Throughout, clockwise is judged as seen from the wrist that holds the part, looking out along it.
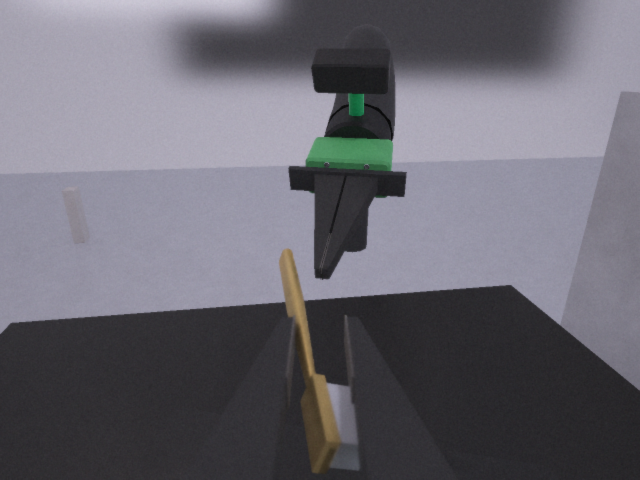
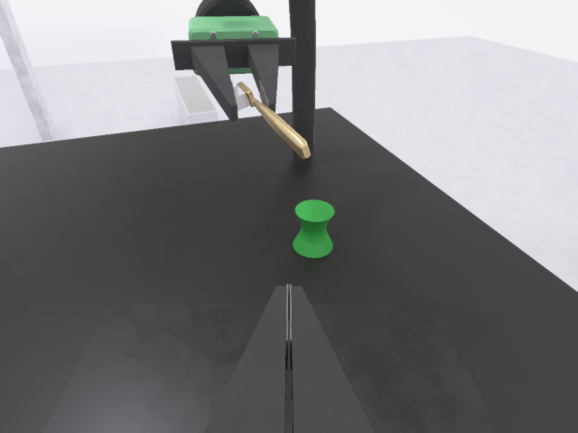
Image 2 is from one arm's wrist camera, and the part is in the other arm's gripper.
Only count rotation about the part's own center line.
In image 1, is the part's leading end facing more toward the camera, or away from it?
Away
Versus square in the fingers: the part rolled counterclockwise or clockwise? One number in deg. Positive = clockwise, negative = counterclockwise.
19.7
